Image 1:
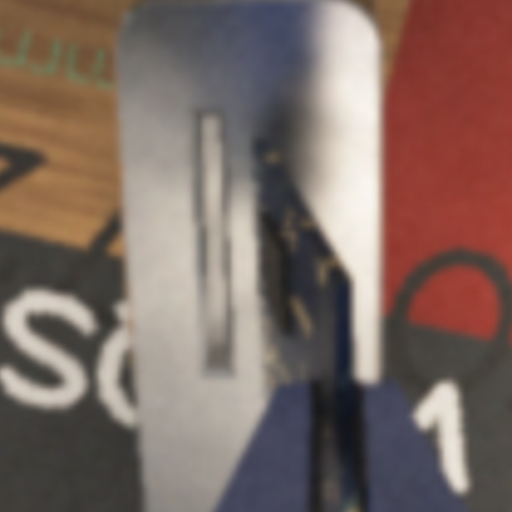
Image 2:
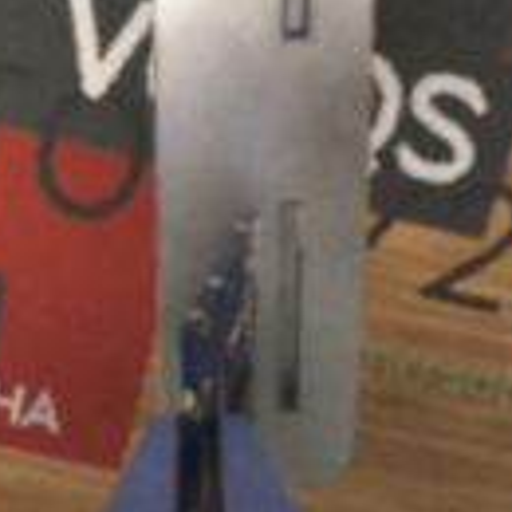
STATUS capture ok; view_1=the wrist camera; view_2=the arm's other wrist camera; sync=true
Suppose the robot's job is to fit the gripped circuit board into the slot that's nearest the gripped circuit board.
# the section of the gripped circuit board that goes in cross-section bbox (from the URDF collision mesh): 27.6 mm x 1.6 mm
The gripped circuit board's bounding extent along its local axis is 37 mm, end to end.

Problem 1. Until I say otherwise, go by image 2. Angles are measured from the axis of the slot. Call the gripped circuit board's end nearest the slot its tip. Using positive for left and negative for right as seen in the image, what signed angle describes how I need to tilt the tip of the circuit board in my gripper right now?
12°
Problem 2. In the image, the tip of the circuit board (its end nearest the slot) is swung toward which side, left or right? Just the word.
right
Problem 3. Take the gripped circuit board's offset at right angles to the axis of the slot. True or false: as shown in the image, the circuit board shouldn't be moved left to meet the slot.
True
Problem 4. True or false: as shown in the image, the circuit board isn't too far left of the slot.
False
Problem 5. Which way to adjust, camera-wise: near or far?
Far.
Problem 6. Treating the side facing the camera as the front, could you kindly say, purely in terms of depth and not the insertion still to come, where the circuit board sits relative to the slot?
In front of it
